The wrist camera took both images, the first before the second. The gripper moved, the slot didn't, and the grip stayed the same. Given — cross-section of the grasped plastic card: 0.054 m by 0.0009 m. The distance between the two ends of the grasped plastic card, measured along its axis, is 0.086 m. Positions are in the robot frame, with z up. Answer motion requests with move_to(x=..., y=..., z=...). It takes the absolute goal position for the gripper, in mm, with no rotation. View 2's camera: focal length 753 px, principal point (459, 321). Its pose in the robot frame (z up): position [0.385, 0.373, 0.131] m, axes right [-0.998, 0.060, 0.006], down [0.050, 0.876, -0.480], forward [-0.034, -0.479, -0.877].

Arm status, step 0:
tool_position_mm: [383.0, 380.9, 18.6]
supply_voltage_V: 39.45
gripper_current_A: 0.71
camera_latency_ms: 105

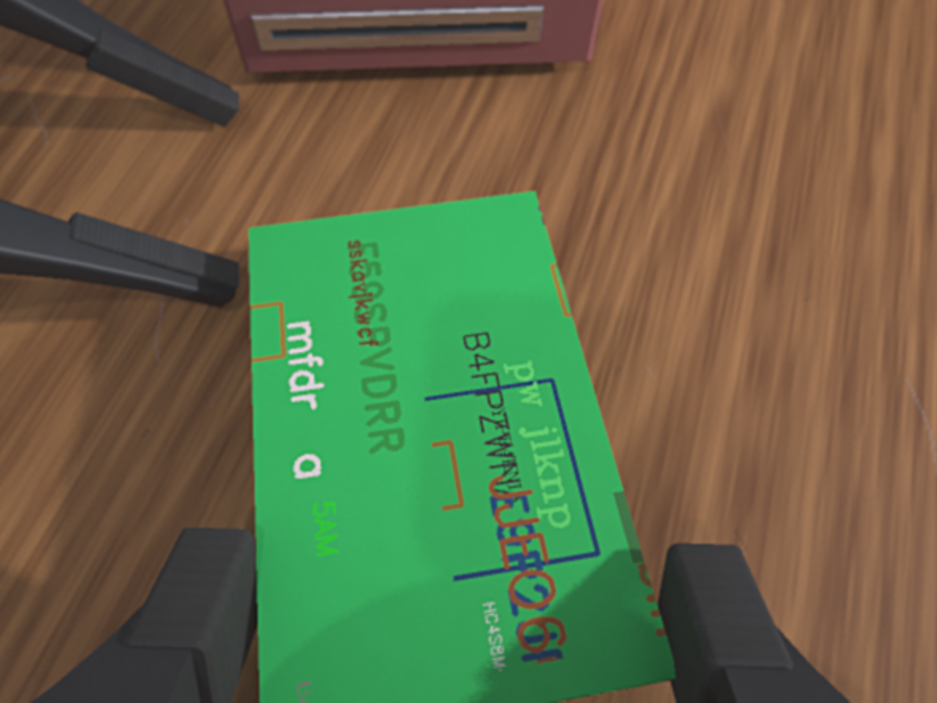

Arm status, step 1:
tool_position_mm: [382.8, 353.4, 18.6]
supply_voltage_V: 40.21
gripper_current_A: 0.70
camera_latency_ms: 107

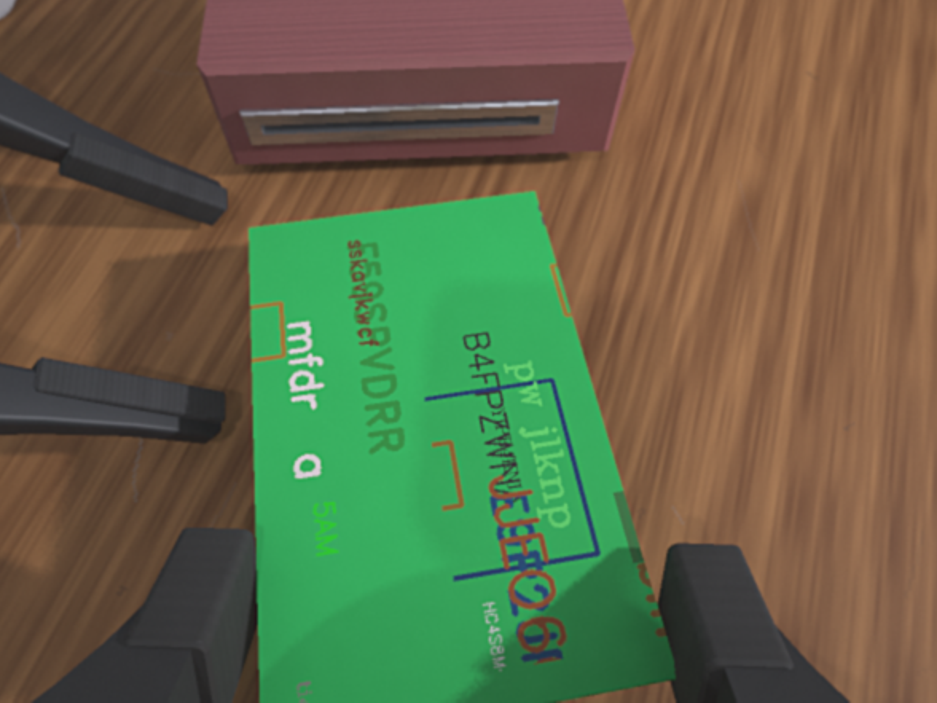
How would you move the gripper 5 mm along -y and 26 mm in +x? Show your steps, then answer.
Now at [382.8, 353.4, 18.6]
Move by [26.0, -5.0, 0.0]
x: 382.8 + 26.0 = 408.8
y: 353.4 - 5.0 = 348.4
z: 18.6 + 0.0 = 18.6
Final answer: move_to(x=408.8, y=348.4, z=18.6)
